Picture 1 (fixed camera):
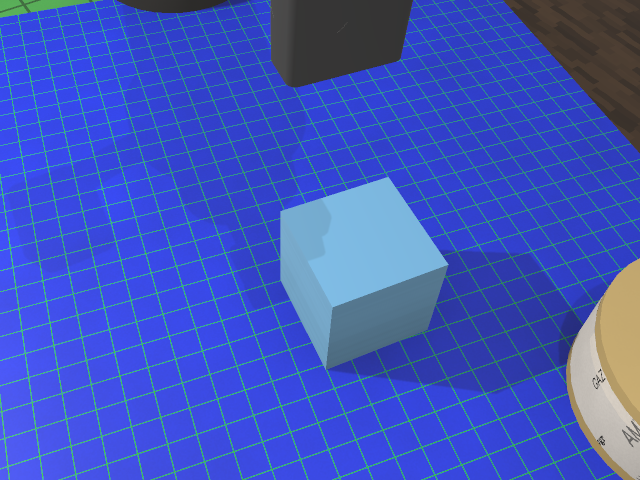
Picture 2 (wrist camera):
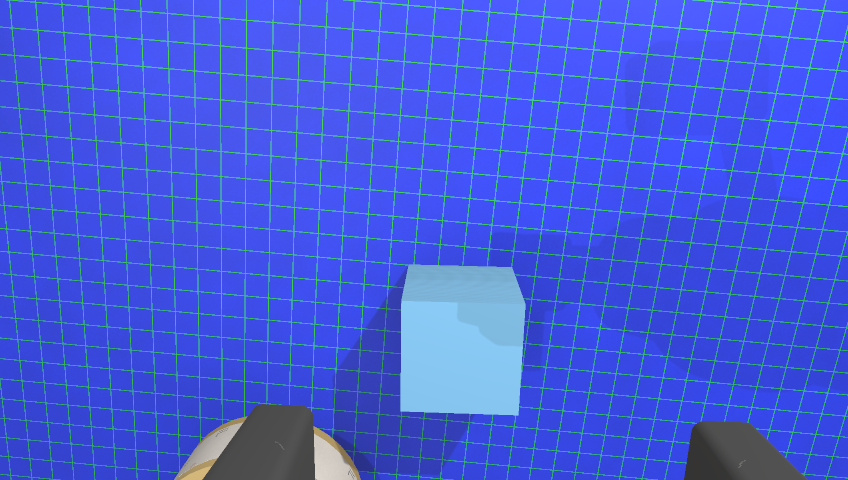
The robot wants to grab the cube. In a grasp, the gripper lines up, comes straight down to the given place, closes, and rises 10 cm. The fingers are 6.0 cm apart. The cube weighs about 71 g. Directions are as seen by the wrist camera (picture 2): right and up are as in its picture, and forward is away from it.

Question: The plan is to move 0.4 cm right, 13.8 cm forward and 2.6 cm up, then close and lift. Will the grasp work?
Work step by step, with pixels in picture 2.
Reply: Open fingertips: (389, 270) and (540, 274)
Their height above the table: 1.1 cm
Way in: clear.
The fingers overlap it by 3.2 cm from their tips.
Width at the pads: 4.2 cm
Once gripped, the pads press on it head-on.
Weight: about 71 g
Center of mass: (459, 334), 1.9 cm horizontally from the middle of where it's gripped
The pads can hold that.
Answer: Yes.

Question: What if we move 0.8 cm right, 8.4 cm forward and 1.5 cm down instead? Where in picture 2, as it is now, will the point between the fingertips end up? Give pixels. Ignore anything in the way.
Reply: (491, 415)

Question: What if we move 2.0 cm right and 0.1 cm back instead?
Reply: (619, 476)

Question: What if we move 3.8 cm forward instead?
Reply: (476, 409)
